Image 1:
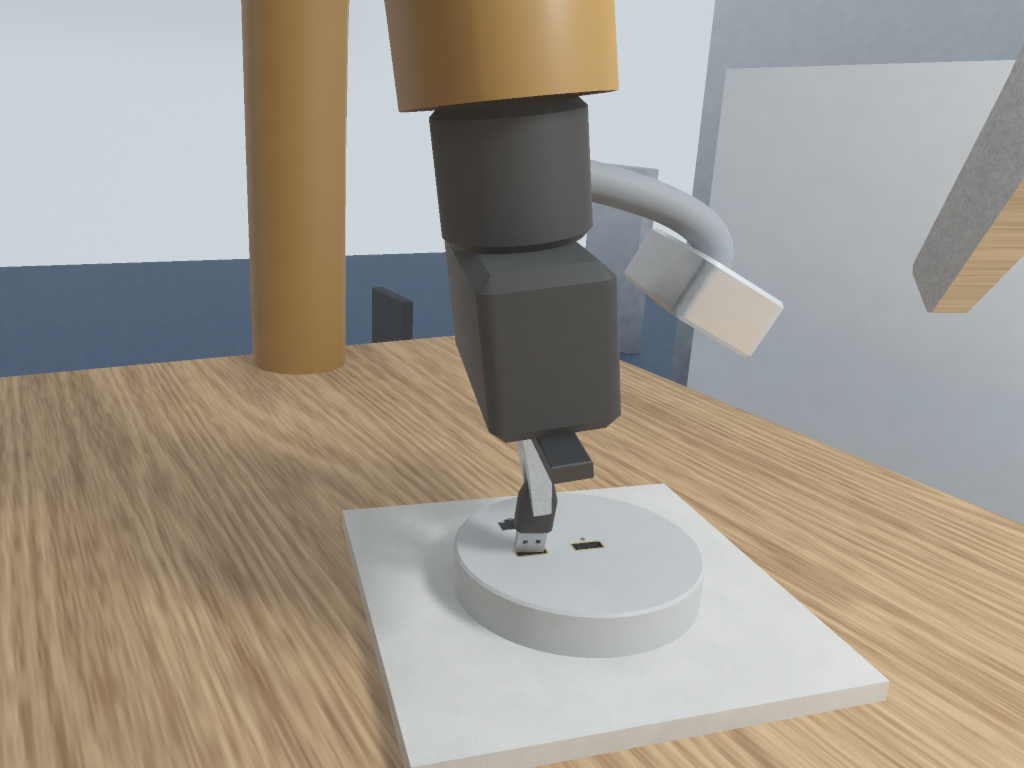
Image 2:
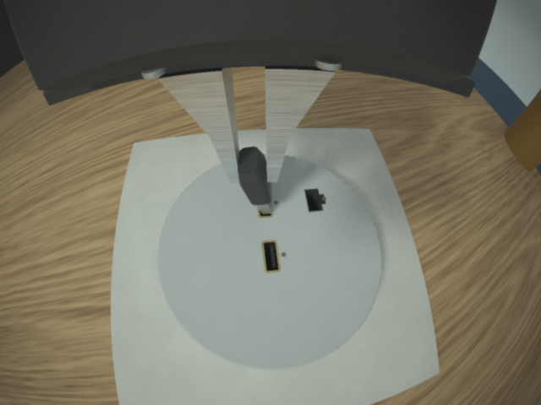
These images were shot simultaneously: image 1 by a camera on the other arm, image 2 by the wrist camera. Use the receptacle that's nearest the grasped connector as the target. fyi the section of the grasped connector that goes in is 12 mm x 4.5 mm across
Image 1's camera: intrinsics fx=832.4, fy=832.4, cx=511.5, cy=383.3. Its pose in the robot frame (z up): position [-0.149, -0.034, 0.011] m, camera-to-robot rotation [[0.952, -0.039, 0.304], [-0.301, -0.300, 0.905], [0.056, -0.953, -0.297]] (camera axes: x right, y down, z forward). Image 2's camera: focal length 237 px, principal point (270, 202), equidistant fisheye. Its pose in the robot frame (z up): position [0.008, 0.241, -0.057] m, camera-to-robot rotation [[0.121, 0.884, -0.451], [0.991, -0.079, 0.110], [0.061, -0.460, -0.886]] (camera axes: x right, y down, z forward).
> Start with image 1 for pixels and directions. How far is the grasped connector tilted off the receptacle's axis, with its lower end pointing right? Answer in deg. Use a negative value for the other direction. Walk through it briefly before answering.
Lower end at (528, 548)
10 mm back along its center line: (532, 530)
If it were straight, that would be at (530, 526)
The difference has a component of 1.9 px right
At about 2.48 px/mm, that's 1.9 / 2.48 = 0.8 mm
Its upper end leans asin(0.8 / 10) = 5° that way, so its lower end points left
Answer: -5
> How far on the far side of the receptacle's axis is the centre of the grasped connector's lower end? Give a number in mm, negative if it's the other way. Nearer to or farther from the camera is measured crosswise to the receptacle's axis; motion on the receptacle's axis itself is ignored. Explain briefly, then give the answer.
Image 1: lower end at (528, 548), receptacle at (530, 551)
Image 2: lower end at (266, 201), receptacle at (264, 203)
Let g be the gap along the axis, d the offset away from image 1's camera, and s the offset to the right in image 1
s ≈ -0.9 mm
In image 1 it looks 1.1 mm out along the axis: 0.88 g + 0.48 d = 1.1
In image 2 it looks 1.1 mm across the axis (right is positive): 0.98 d - 0.18 s = 1.1
Solving: g = 0.7 mm, d = 1.0 mm
Answer: 1.0
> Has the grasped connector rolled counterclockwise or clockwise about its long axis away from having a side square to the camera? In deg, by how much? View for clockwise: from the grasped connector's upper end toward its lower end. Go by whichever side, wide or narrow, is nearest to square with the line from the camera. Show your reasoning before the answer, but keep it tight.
Across its lower end, its midline runs from (514, 548) to (543, 548)
Square to the camera, that would run from (514, 545) to (543, 551)
So it's rolled about 17° counterclockwise
Answer: counterclockwise, 17 deg
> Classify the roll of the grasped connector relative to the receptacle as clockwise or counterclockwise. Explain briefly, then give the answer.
Across its lower end, its midline runs from (514, 548) to (543, 548)
Matched to the receptacle, that would run from (514, 550) to (542, 547)
So it's rolled about 7° clockwise
Answer: clockwise
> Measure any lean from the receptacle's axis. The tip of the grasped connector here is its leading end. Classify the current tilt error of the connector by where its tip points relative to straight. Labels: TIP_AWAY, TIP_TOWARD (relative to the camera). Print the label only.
TIP_AWAY
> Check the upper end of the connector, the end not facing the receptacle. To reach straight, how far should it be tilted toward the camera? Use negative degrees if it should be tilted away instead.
-13°
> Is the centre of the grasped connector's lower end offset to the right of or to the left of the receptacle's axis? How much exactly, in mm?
left, 0.9 mm
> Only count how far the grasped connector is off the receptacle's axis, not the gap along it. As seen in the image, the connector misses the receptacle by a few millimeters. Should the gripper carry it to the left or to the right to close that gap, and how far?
To the right, 0.9 mm
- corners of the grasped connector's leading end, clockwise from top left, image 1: (513, 545), (542, 544), (544, 552), (515, 552)
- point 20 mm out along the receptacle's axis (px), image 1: (534, 507)
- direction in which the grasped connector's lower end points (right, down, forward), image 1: [-0.12, 0.85, 0.51]
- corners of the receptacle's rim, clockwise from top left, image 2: (257, 192), (268, 191), (271, 215), (260, 216)
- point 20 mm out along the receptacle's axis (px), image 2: (266, 180)
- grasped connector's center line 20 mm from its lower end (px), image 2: (256, 179)
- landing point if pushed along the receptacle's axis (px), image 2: (266, 202)
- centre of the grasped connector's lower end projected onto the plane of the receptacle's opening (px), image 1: (528, 550)
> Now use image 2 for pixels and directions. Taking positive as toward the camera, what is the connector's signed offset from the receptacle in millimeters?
-0.7 mm
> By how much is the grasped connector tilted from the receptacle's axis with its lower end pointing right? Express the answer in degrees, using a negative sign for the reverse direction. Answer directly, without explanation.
14
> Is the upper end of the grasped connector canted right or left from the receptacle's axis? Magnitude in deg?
left, 14 deg
